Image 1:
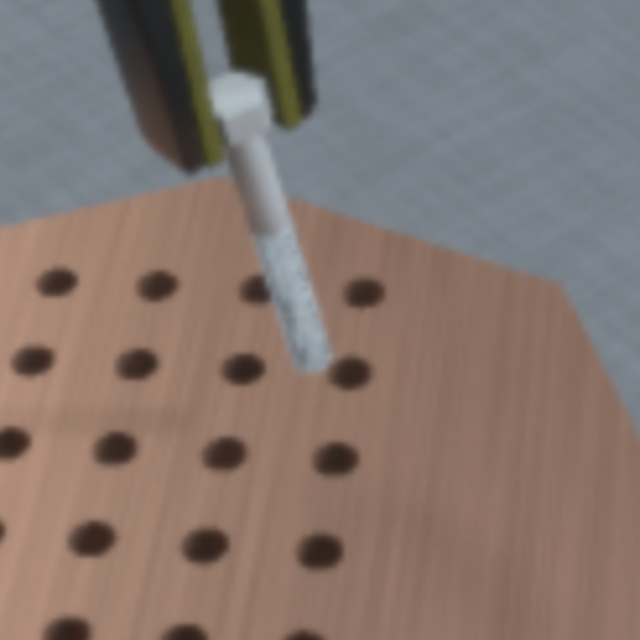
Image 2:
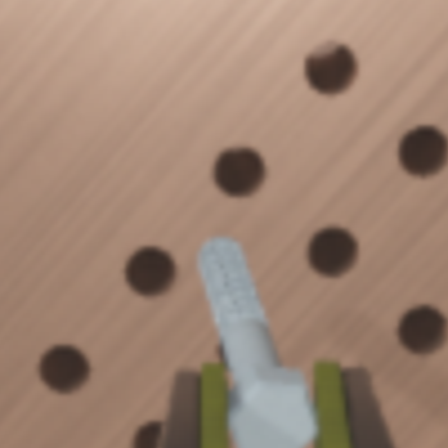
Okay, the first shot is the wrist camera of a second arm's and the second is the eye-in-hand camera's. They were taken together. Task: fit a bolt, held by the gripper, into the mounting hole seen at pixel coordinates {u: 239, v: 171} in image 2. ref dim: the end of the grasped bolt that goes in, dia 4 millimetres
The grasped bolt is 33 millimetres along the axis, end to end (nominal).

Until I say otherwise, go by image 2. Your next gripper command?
Tilt the bolt's tail end 6° left and 7° up in the image, pivoting on its tip. Move the bolt 1.8 mm right and 5.6 mm up in the image. Then push it straight in.
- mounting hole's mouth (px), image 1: (335, 459)
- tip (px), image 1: (312, 360)
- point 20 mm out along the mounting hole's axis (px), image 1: (321, 310)
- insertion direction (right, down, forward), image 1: [0.14, 0.71, 0.69]
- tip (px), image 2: (220, 257)
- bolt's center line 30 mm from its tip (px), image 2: (269, 408)
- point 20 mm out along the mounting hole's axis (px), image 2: (244, 226)
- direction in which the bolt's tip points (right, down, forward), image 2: [-0.14, -0.46, 0.88]
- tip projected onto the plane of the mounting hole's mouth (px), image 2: (219, 234)
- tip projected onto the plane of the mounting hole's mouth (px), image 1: (318, 419)
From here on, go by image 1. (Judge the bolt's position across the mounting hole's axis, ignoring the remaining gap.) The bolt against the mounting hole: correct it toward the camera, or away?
toward the camera
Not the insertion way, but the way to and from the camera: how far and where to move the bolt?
5.8 mm closer to the camera
